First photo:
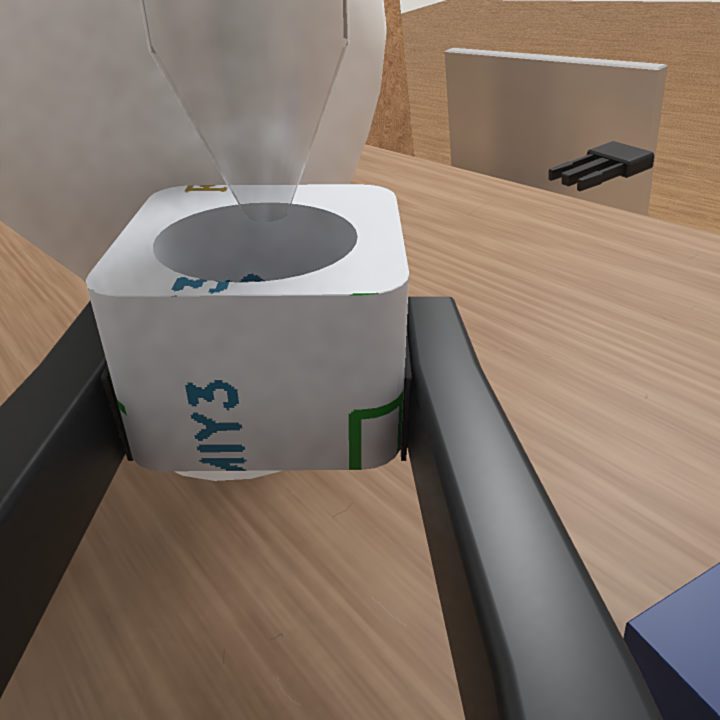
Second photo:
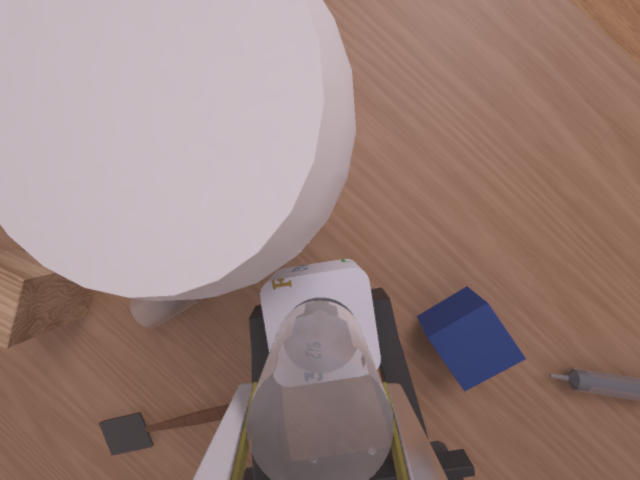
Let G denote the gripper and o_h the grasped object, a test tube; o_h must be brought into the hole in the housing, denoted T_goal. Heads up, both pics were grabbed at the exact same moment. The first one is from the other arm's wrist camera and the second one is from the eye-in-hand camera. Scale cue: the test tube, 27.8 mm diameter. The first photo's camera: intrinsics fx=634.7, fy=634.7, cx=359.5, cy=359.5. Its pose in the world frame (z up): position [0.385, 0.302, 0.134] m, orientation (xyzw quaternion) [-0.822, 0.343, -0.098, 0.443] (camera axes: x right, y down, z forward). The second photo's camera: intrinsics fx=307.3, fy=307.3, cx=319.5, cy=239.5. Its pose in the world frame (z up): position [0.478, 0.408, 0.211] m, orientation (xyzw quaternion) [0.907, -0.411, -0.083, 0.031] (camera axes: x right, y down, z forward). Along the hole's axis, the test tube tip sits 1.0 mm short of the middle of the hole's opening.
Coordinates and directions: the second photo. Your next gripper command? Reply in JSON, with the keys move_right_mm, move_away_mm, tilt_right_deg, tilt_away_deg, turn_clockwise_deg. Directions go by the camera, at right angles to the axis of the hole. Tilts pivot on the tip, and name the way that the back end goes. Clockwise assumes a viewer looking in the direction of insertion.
{"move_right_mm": 0.2, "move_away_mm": 7.3, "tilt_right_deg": 0, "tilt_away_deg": -1, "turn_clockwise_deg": 0}
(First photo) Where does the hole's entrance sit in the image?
(257, 237)
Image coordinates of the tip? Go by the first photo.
(266, 213)
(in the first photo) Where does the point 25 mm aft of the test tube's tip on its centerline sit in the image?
(250, 43)
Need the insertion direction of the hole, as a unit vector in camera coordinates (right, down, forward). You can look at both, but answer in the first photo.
[0.00, 0.83, 0.55]
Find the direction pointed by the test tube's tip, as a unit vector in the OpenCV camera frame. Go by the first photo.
[0.01, 0.83, 0.56]
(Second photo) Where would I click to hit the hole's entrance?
(320, 335)
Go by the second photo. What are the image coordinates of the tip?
(320, 318)
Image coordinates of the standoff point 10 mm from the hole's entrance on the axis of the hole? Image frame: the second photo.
(321, 345)
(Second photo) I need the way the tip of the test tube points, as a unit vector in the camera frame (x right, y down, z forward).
[0.00, -0.07, 1.00]
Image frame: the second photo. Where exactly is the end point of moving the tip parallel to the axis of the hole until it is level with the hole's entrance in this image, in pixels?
(319, 317)
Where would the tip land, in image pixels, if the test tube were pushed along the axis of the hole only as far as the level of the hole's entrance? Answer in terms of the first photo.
(267, 219)
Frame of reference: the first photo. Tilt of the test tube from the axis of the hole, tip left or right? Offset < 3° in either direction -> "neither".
neither
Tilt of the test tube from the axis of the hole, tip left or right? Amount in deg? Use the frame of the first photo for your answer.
Right, 1°
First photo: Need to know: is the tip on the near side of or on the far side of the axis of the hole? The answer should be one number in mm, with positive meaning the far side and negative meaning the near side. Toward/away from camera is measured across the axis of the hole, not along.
7.1
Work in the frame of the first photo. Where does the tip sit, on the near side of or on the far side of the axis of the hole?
Far side
